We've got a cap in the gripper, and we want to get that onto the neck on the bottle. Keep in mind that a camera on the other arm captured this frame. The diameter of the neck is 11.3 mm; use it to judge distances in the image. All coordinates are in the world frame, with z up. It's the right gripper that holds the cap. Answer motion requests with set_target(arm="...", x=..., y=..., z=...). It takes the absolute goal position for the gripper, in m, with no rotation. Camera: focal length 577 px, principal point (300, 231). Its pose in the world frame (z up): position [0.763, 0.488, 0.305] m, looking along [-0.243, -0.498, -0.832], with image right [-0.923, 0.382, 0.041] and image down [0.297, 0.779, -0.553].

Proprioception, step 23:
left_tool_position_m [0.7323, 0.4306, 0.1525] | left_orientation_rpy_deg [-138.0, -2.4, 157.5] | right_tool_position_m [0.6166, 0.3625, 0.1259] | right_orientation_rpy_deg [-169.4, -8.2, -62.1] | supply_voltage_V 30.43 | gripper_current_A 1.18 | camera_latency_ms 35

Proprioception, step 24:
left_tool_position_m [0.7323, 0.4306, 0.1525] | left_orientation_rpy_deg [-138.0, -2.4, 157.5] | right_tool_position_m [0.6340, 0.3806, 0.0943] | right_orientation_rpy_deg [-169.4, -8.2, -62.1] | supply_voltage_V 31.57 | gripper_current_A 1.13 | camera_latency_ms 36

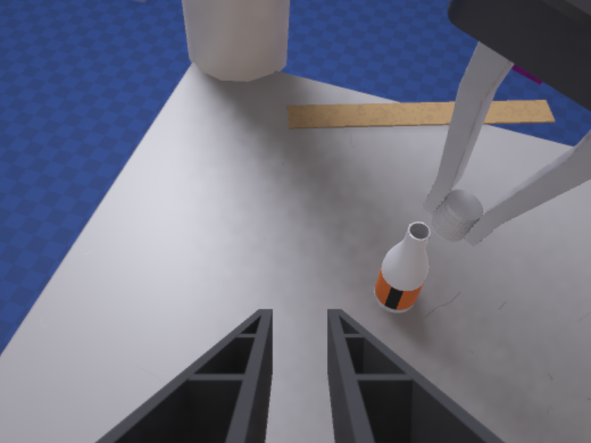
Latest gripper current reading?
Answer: 1.13 A
